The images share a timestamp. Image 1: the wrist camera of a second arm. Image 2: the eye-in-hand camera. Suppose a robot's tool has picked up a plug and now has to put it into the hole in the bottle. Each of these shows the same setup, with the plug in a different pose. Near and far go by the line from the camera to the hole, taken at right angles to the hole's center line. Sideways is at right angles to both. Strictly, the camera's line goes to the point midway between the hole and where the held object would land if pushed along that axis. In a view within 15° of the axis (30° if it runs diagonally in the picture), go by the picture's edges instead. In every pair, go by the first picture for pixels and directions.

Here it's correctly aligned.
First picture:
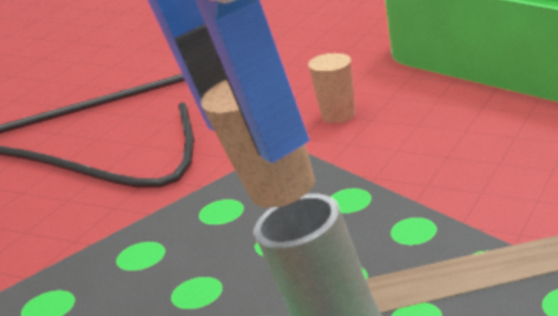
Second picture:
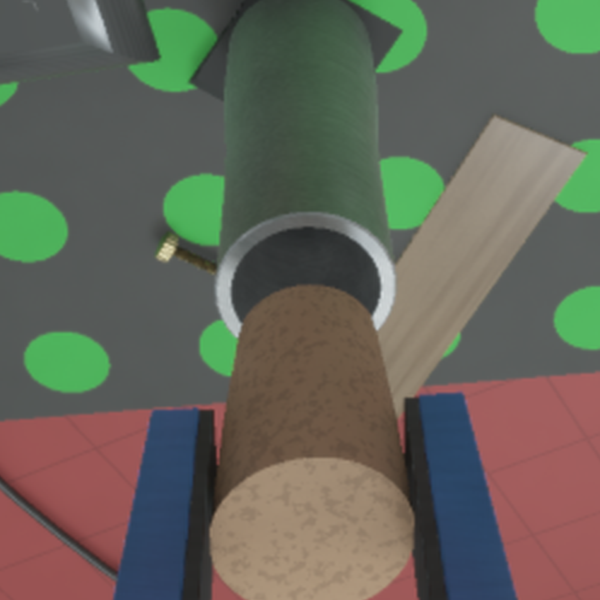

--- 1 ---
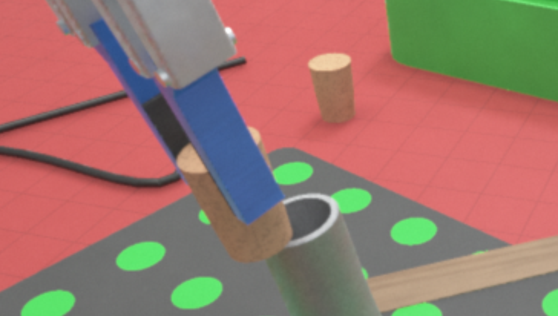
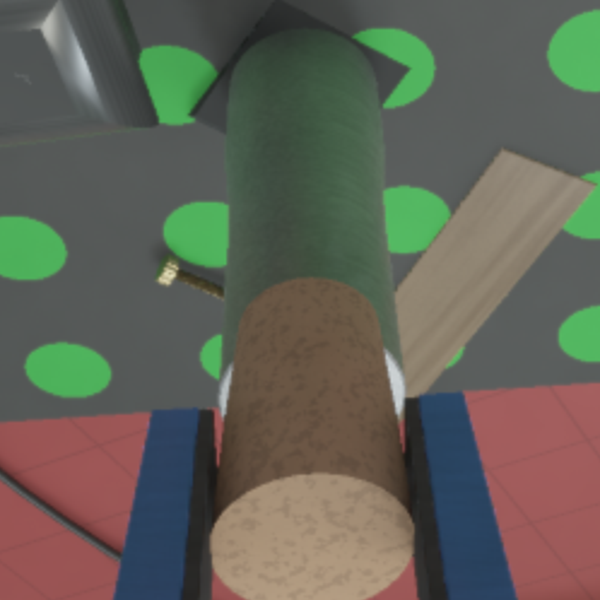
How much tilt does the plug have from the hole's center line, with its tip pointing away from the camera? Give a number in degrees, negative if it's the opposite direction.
0

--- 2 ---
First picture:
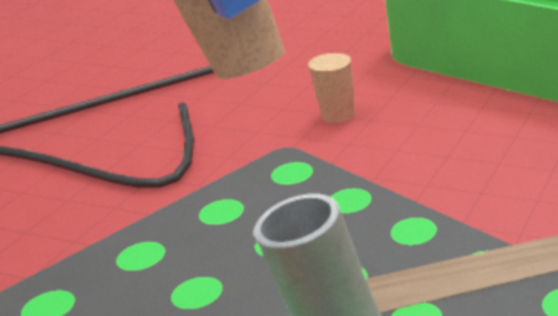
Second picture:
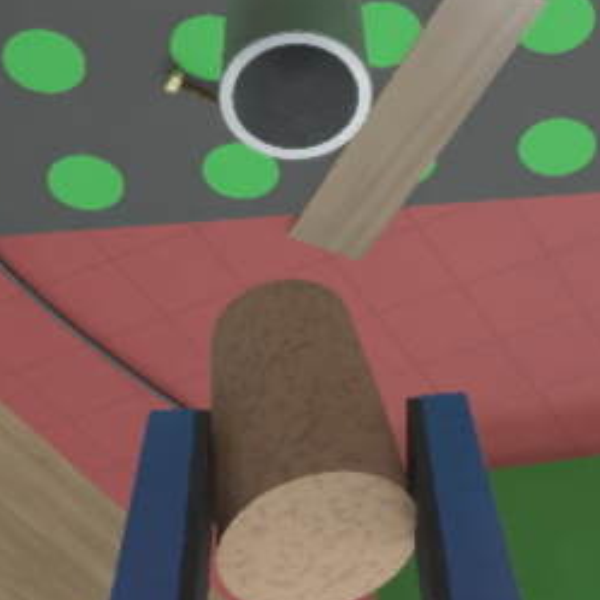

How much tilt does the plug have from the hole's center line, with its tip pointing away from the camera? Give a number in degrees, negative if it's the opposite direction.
-7

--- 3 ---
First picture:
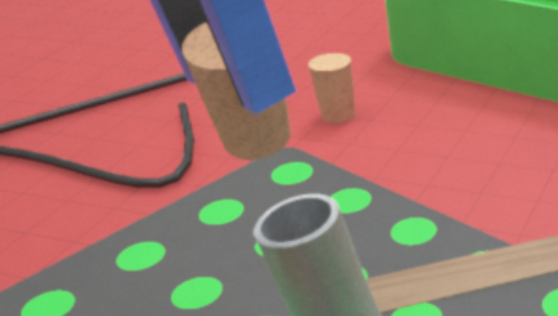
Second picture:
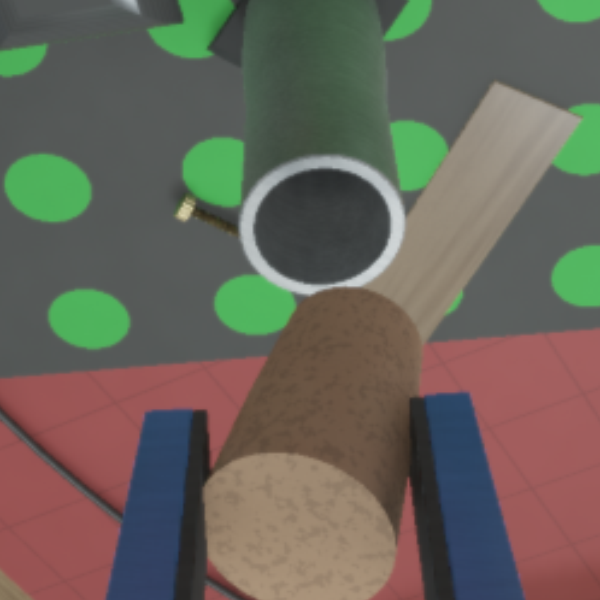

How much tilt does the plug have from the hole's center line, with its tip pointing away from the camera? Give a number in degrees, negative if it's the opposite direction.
14

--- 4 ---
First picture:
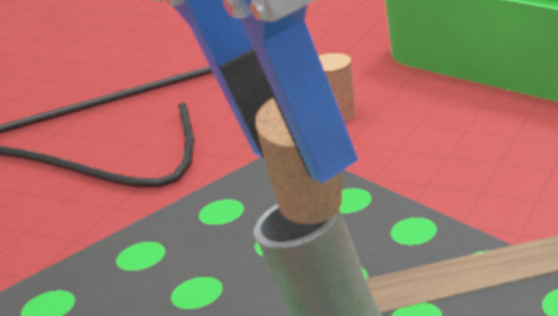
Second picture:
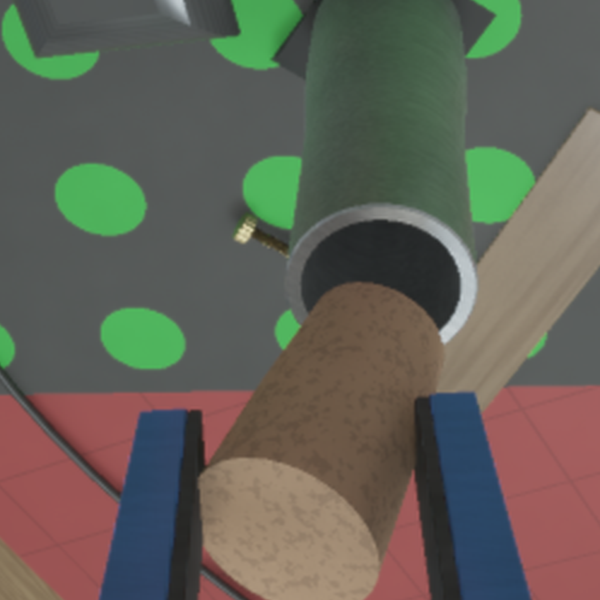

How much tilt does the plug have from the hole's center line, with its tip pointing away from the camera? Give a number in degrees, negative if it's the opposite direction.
16

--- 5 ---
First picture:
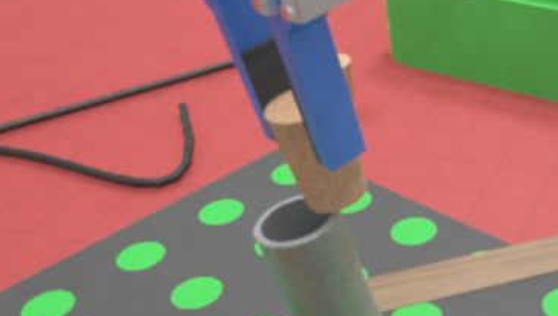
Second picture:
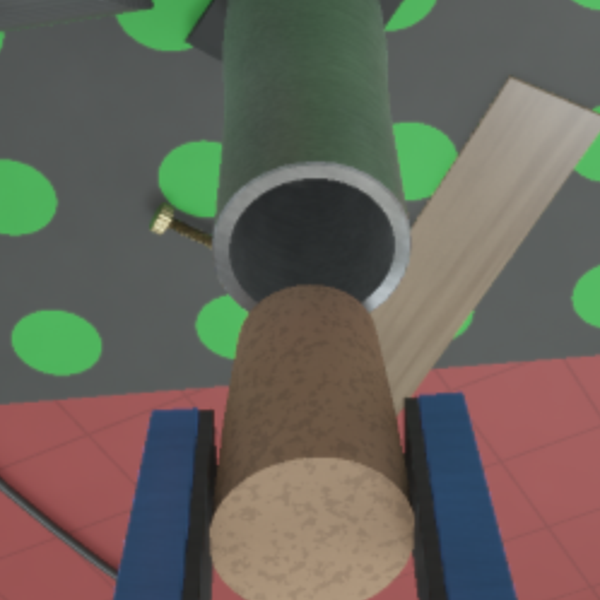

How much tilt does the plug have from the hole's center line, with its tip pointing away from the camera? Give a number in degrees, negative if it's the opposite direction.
0
